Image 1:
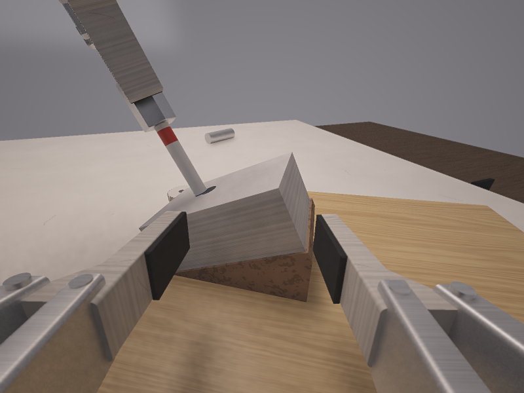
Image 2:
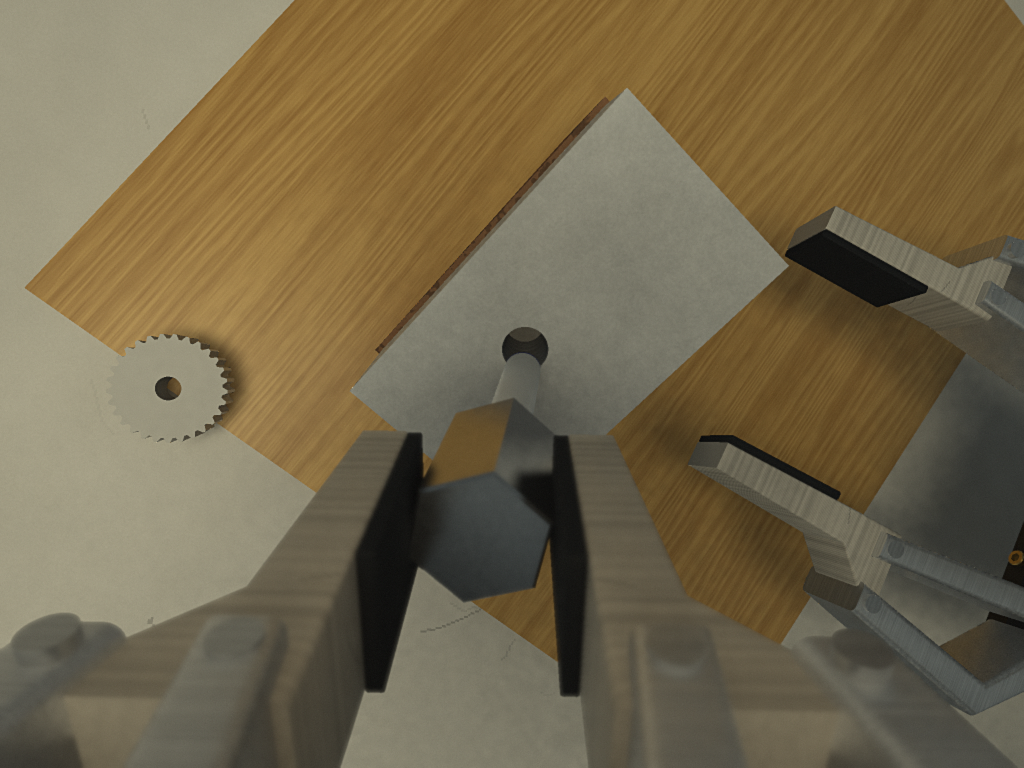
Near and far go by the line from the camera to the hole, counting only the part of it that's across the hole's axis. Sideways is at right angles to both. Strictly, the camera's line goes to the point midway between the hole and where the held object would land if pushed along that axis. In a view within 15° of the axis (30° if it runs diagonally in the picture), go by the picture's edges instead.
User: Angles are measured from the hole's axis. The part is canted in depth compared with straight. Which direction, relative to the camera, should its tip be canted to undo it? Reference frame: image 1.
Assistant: Away from the camera

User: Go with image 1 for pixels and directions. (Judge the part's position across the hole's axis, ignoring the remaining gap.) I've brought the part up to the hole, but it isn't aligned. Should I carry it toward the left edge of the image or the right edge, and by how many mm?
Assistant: The right edge, 5.3 mm

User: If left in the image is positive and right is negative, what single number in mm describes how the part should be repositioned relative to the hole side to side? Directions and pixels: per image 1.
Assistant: -5.3 mm

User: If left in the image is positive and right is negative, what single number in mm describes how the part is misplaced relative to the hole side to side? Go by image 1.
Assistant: +5.3 mm
